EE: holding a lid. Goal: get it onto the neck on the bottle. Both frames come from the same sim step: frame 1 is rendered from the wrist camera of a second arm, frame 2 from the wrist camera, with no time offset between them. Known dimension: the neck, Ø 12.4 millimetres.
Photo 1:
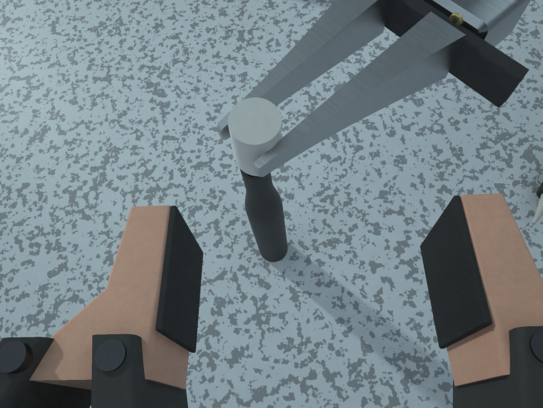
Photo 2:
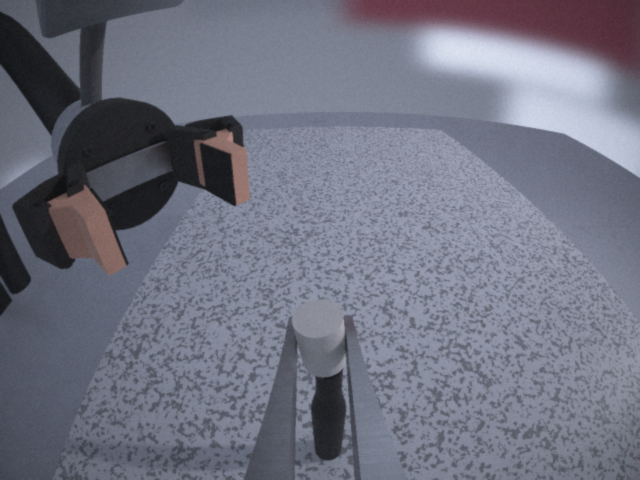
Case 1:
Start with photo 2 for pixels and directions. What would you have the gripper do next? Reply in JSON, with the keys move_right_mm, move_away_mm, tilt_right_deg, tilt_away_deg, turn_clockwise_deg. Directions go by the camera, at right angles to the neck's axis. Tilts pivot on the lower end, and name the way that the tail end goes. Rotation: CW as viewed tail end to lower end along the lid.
{"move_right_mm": 1.8, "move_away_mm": 1.6, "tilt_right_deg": 5, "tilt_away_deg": 0, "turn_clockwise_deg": 0}
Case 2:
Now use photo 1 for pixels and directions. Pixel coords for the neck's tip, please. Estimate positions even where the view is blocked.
(254, 166)
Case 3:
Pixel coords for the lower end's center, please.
(258, 155)
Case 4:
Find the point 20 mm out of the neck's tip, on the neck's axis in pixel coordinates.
(248, 140)
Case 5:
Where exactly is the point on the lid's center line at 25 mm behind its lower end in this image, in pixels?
(254, 122)
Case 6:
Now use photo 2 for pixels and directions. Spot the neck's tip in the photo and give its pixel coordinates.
(328, 367)
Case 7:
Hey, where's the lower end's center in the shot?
(324, 359)
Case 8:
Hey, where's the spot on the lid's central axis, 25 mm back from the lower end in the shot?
(317, 319)
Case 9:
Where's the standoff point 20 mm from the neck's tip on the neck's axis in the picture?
(329, 340)
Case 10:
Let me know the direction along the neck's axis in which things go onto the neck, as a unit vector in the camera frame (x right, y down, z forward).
[0.02, 0.83, 0.56]
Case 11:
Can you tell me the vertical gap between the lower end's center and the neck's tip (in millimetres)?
9.2 mm
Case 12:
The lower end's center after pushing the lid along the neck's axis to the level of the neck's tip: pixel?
(324, 370)
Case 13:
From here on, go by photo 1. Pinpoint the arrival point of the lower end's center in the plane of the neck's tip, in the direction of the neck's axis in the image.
(260, 166)
